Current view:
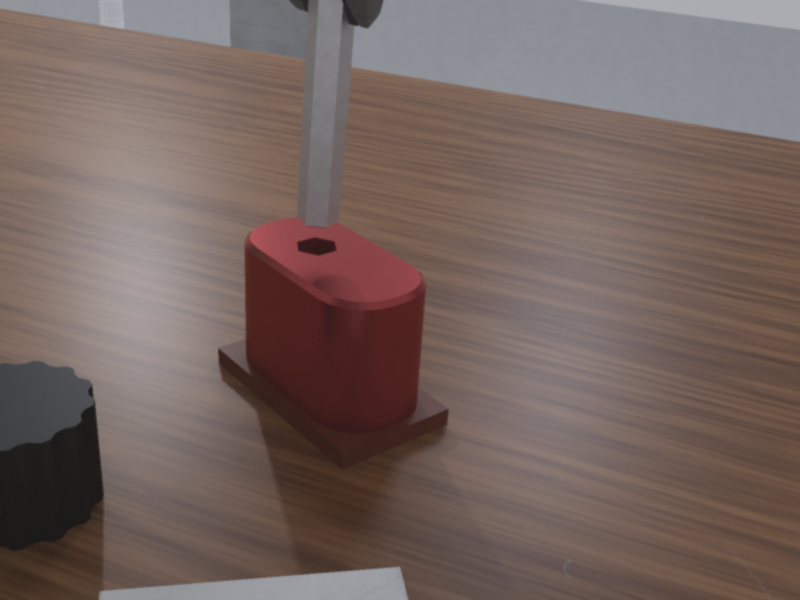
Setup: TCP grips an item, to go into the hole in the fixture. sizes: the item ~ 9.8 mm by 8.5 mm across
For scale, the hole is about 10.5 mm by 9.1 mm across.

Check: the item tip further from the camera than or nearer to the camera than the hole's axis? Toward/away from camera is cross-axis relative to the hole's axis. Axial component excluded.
nearer
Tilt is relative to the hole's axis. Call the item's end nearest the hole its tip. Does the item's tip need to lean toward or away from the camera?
It needs to lean toward the camera.
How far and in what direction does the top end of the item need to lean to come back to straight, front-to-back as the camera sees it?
3° away from the camera
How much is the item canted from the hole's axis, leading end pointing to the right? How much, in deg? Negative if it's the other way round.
-2
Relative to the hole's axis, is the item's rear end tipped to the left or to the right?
right
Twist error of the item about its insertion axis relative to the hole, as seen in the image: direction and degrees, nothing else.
counterclockwise 20°
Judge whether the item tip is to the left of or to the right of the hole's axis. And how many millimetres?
0 mm
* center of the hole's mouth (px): [316, 246]
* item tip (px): [317, 220]
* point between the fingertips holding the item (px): [338, 12]
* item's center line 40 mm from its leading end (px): [329, 50]
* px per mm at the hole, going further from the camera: 1.8
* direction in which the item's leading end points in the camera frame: [-0.10, 0.86, 0.50]
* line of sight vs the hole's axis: 65°
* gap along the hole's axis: 8 mm
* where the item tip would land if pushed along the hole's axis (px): [317, 251]
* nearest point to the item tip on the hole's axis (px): [317, 215]
